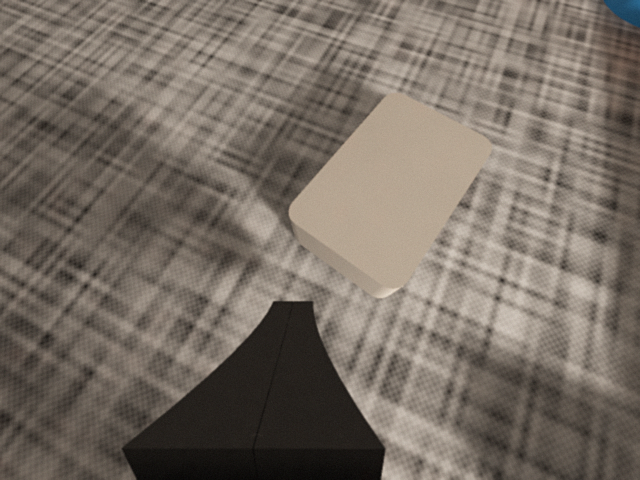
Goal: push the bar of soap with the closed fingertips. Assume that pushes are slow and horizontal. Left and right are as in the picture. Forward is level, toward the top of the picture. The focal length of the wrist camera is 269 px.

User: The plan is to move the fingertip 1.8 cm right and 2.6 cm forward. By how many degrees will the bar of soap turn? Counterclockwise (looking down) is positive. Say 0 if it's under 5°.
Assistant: 0
